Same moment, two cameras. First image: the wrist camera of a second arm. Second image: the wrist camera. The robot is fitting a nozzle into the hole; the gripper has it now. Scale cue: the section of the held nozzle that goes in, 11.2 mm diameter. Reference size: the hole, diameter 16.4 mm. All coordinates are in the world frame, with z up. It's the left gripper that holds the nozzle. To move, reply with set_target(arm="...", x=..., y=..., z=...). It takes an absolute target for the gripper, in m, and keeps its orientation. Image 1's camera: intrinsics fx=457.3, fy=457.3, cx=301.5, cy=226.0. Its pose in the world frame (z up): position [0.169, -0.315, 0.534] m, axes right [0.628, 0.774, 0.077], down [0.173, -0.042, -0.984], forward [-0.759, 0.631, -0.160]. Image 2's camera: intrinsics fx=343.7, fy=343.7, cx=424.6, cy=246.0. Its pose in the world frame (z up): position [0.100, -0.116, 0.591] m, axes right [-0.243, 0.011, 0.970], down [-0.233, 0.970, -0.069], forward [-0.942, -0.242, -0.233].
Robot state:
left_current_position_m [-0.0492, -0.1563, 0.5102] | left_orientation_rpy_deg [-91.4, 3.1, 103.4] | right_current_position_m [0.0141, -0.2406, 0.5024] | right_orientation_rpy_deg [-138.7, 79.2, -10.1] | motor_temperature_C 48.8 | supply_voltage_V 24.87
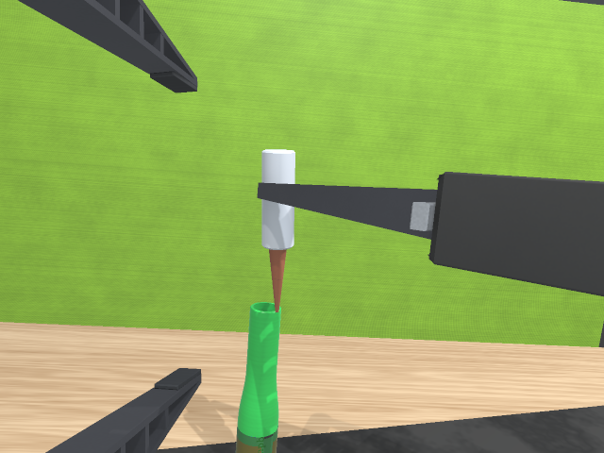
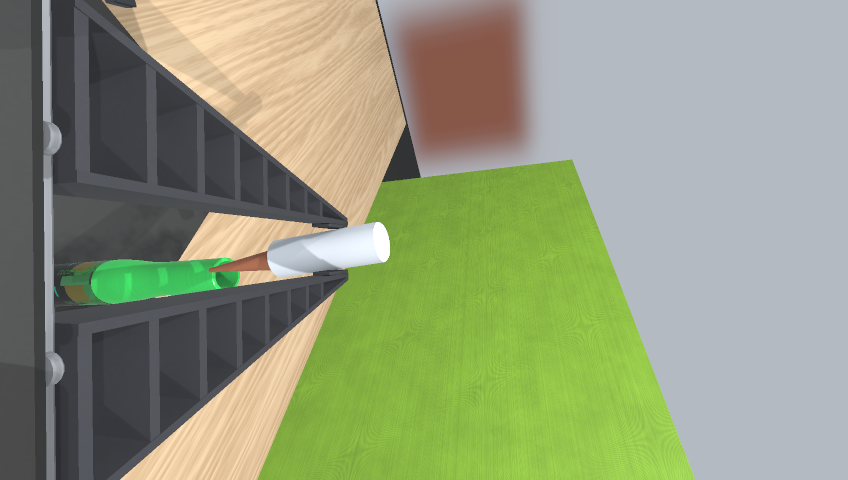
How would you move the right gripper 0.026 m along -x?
set_target(arm="right", x=-0.0119, y=-0.2406, z=0.5024)
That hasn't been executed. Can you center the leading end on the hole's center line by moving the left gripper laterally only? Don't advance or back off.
set_target(arm="left", x=-0.0622, y=-0.1557, z=0.5102)
